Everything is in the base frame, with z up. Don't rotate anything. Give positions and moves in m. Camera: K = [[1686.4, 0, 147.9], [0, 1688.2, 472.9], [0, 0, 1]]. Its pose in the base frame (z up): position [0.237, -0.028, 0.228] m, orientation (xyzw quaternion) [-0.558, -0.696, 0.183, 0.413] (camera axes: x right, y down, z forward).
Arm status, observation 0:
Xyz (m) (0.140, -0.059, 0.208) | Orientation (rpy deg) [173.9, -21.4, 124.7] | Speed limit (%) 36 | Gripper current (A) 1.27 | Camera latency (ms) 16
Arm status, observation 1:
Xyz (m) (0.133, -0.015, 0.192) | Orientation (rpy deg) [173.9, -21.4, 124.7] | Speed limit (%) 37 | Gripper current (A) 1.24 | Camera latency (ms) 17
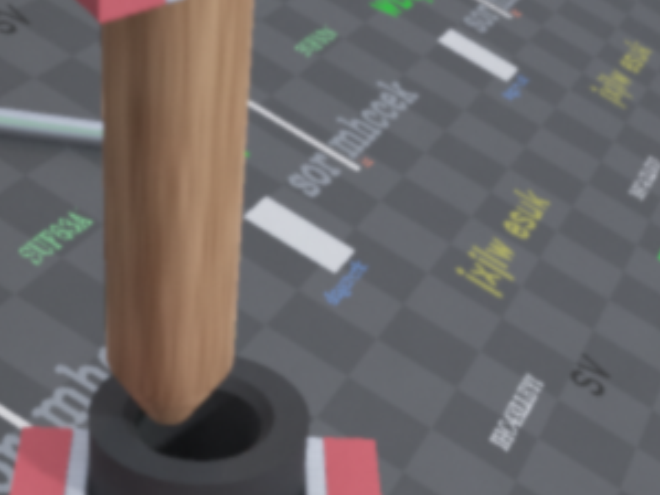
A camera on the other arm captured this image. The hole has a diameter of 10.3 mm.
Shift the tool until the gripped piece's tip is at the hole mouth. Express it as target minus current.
(0.000, 0.002, 0.001)
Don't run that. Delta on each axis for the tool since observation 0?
(-0.007, 0.044, -0.016)
